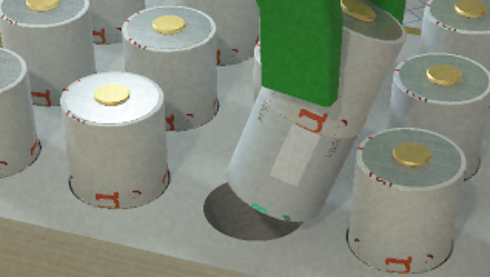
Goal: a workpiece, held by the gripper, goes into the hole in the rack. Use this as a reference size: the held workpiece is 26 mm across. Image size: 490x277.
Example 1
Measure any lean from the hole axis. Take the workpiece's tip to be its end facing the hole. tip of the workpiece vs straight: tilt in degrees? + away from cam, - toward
-6°
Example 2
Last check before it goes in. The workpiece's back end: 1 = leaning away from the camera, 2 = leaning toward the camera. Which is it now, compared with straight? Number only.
1
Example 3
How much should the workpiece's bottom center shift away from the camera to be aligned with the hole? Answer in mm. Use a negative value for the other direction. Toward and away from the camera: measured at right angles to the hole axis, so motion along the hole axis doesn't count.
2
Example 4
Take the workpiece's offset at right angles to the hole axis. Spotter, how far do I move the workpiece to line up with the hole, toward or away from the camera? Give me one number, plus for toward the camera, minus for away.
-2 mm
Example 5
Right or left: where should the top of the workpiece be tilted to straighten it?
left
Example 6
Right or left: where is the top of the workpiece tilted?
right
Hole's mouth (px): (255, 208)
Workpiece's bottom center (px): (273, 191)
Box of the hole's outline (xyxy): [203, 177, 307, 241]
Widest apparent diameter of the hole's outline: 104 px
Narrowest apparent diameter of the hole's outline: 63 px
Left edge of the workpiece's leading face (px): (225, 174)
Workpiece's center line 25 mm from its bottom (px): (312, 107)
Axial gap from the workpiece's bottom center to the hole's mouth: 7 mm
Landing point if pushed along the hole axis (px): (272, 213)
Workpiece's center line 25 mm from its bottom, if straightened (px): (276, 105)
